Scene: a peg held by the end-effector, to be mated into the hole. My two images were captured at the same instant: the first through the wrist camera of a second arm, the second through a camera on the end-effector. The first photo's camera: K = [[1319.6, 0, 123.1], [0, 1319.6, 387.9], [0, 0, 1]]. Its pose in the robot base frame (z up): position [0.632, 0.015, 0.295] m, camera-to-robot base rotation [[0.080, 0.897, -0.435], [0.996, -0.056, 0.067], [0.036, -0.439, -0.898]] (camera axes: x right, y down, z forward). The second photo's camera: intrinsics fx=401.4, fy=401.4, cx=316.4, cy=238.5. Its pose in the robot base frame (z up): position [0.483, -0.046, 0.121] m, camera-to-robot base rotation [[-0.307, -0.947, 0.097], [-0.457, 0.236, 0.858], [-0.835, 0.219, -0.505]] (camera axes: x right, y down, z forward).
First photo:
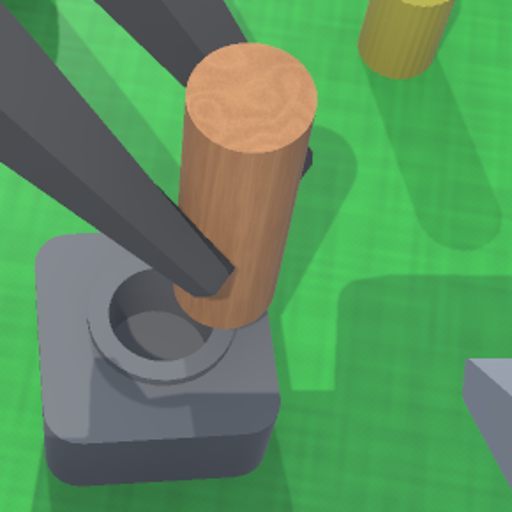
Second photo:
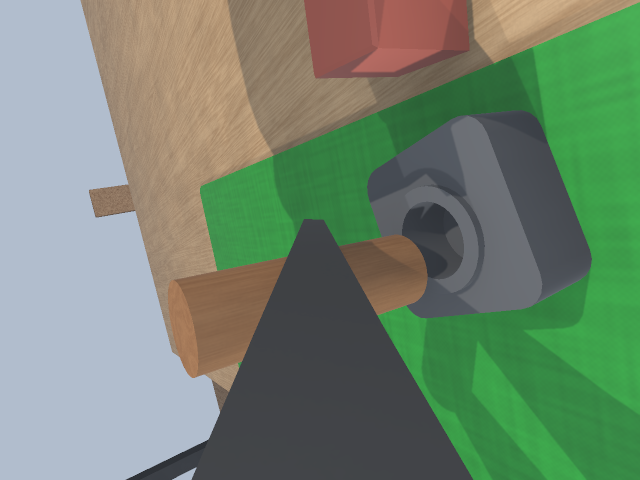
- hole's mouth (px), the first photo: [162, 313]
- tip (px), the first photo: [224, 282]
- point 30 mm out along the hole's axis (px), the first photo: [170, 244]
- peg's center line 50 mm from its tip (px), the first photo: [241, 166]
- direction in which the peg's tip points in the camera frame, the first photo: [0.00, 0.38, 0.92]
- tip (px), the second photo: [399, 269]
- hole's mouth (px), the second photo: [430, 240]
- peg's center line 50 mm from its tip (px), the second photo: [268, 305]
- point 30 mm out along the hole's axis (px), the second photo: [355, 265]
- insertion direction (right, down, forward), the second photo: [0.83, -0.22, 0.51]
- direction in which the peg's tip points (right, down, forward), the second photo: [0.83, -0.15, 0.54]
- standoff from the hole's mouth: 2.8 mm
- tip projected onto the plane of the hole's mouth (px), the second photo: [405, 267]
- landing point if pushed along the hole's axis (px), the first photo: [223, 288]
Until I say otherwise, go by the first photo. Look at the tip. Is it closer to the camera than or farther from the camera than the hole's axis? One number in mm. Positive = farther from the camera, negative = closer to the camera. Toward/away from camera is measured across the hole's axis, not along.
9.4
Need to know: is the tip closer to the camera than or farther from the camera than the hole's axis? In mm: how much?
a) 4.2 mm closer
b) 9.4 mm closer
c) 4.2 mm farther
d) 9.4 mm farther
d
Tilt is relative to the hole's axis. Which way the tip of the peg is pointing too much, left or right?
It points too much to the right.
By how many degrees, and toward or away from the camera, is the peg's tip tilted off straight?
4 degrees, away from the camera.
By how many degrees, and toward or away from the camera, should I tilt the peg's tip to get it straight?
4 degrees, toward the camera.
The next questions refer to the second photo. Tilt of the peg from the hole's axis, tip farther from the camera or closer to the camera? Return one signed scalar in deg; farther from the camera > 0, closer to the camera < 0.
3
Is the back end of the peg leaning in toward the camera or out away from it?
toward
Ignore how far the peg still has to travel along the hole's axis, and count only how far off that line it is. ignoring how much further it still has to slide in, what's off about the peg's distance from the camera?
it's too far
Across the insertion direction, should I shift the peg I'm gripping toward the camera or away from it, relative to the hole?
I should shift it toward the camera.
